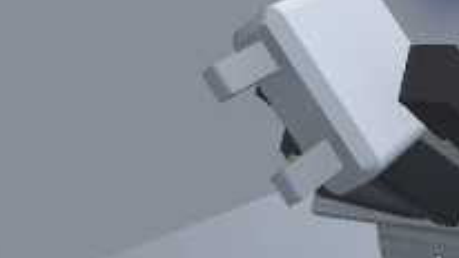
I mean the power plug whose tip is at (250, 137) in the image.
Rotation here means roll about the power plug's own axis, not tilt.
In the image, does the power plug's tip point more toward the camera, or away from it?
toward

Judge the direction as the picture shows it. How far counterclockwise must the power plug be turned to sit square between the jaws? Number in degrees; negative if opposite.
-30

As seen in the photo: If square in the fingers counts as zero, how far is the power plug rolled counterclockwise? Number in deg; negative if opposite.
30

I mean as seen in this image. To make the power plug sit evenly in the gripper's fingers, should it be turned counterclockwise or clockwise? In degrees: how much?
clockwise, 30 degrees
